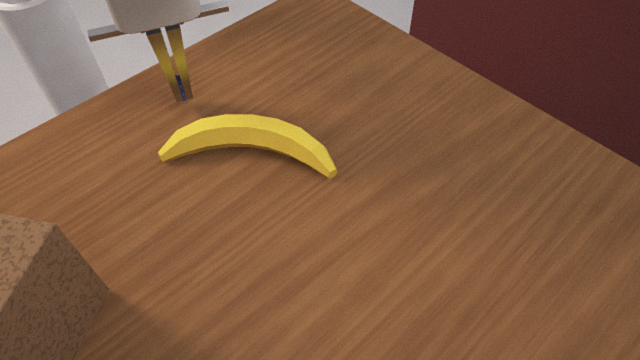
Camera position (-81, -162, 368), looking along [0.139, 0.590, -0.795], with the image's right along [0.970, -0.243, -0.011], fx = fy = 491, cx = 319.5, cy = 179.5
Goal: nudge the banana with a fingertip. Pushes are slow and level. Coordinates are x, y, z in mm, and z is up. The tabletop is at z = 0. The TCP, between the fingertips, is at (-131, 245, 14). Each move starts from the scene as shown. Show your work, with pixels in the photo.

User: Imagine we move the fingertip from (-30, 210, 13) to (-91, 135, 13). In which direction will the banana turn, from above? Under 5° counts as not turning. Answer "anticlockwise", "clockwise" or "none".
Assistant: Center of mass: (250, 138)
Path: (284, 102) to (235, 168)
Looking along the push, its line passes 7 mm left of the center of mass.
Pushing on the left turns it clockwise.
Answer: clockwise

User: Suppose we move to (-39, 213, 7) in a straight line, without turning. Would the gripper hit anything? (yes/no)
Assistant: Path of the gripper's tip: (183, 96) to (276, 105)
Height above the table: 14 mm to 7 mm
Nothing is in the way.
Answer: no

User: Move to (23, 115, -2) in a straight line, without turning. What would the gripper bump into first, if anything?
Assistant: Path of the gripper's tip: (183, 96) to (358, 170)
Height above the table: 14 mm to -2 mm
After 57 mm, a finger hits the banana at (222, 120).
Answer: The banana

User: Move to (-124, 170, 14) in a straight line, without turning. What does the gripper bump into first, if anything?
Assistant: Path of the gripper's tip: (183, 96) to (197, 146)
Height above the table: 14 mm to 14 mm
After 39 mm, a finger hits the banana at (200, 123).
Answer: The banana
